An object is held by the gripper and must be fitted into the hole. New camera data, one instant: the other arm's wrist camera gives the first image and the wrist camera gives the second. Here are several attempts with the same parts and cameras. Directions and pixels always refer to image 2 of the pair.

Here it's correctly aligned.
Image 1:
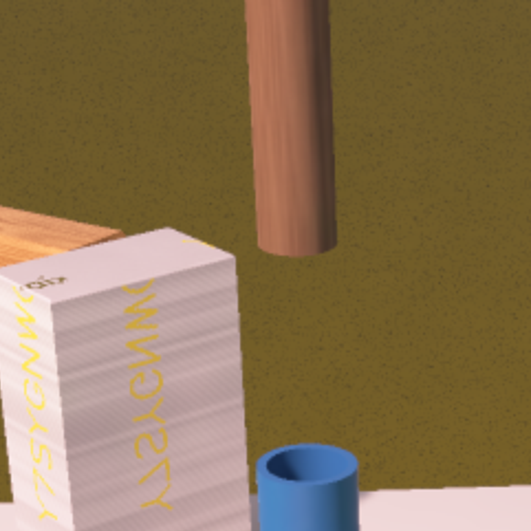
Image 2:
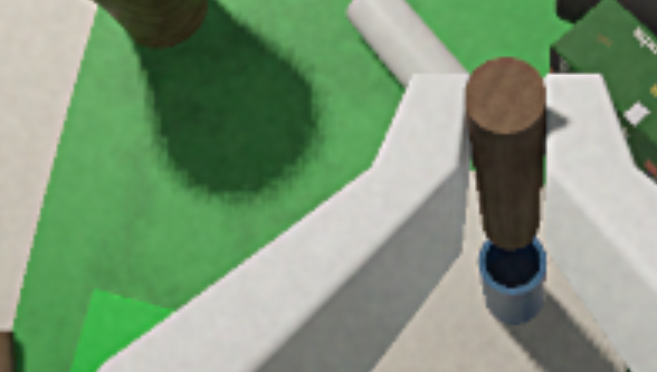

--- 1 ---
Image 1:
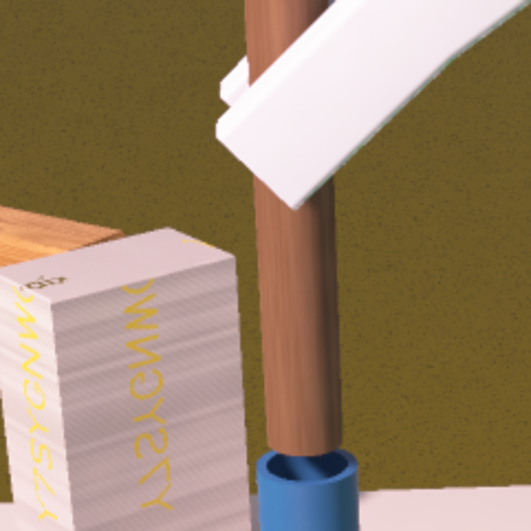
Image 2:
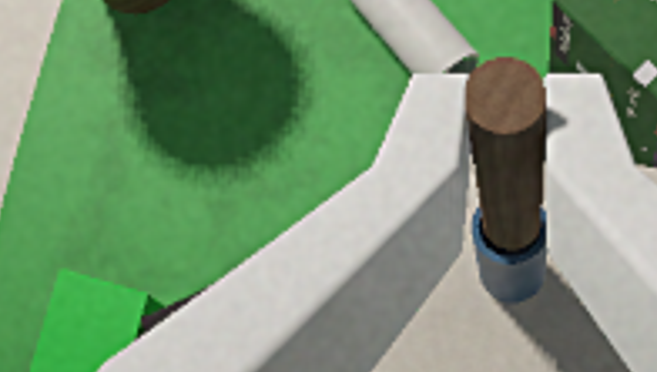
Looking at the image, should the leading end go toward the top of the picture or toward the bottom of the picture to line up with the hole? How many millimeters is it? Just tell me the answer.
0.1 mm down

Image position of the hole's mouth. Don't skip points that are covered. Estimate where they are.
(510, 226)

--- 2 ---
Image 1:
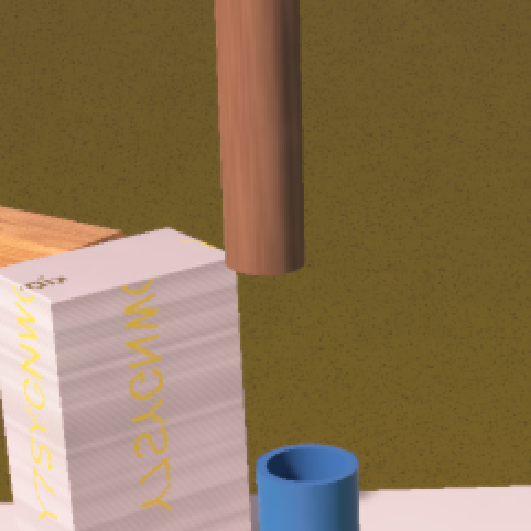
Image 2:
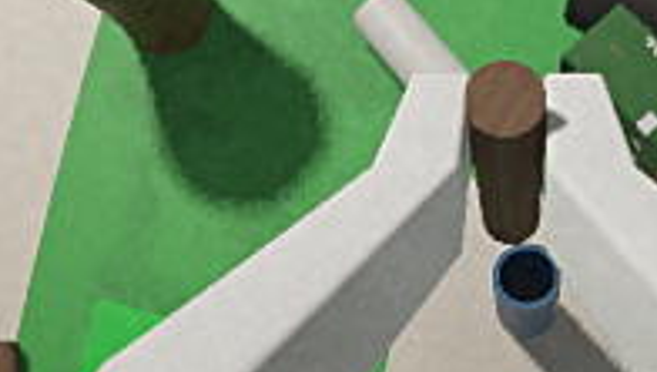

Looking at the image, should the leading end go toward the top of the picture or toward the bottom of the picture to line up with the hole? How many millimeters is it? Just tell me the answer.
3.9 mm down

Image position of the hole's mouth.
(526, 275)

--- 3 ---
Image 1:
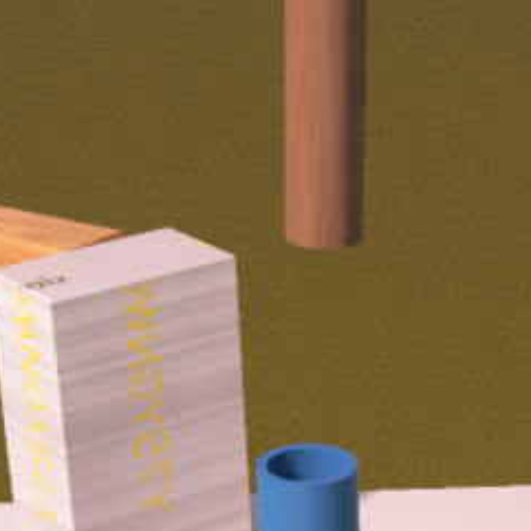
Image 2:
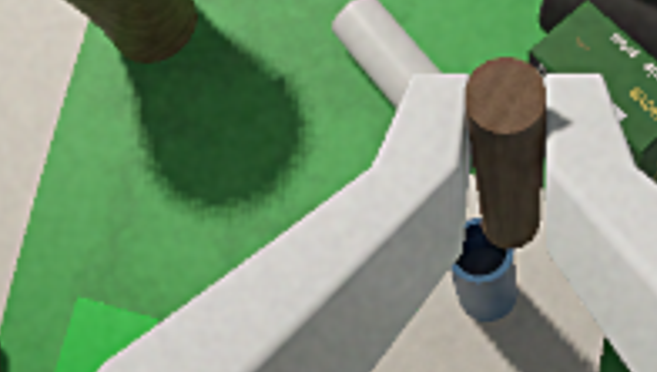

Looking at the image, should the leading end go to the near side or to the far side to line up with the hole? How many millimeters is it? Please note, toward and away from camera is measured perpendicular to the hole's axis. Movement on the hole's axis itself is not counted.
4.0 mm to the far side

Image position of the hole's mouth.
(479, 249)
